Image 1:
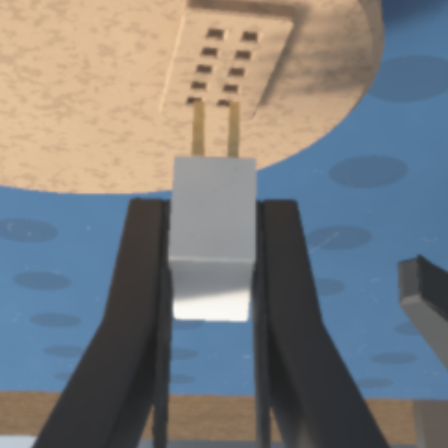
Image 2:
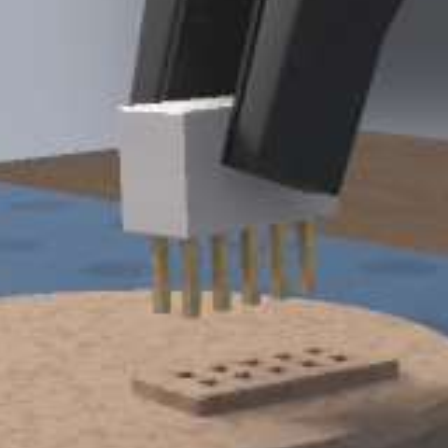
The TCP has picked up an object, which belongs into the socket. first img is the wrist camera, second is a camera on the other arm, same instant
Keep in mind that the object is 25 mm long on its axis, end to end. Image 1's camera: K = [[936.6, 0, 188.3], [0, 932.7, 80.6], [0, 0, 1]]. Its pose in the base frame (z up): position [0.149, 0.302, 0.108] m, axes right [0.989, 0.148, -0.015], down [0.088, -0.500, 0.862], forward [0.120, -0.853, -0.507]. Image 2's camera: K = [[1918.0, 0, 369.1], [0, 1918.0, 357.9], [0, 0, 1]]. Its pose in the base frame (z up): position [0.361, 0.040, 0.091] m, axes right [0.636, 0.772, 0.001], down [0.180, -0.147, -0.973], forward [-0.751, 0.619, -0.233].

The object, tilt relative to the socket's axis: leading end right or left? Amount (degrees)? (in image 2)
Right, 1°
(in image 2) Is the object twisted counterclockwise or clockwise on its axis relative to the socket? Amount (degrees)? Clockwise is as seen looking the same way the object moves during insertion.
Counterclockwise, 10°
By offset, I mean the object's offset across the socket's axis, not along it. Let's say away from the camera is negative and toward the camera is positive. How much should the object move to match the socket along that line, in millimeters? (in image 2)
-2.7 mm
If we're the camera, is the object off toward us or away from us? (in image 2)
toward us
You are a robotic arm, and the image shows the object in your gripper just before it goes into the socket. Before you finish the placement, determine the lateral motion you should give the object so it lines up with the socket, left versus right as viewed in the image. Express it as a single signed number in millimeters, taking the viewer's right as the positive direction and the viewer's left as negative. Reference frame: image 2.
+3.7 mm
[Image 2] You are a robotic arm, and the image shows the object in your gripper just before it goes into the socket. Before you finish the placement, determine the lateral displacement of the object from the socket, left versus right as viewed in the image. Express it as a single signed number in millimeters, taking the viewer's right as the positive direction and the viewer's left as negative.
-3.7 mm
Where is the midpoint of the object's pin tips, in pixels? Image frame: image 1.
x=216, y=135
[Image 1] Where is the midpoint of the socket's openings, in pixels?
x=221, y=71
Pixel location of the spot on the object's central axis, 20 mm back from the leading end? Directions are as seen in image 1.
x=212, y=259
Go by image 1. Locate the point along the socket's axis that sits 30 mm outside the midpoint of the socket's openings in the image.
x=222, y=257
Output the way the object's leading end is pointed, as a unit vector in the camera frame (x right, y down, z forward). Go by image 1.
[0.04, -0.86, 0.51]
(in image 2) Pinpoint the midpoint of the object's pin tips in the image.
x=236, y=302
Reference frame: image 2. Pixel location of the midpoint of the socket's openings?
x=267, y=366
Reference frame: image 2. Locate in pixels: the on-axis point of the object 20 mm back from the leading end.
x=231, y=140
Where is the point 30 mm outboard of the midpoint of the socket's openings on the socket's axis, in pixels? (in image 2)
x=264, y=128
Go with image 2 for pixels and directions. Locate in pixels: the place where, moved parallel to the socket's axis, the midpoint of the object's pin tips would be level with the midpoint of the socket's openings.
x=237, y=371
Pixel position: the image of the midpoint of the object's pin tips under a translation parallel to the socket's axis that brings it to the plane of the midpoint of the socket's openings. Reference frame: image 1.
x=216, y=86
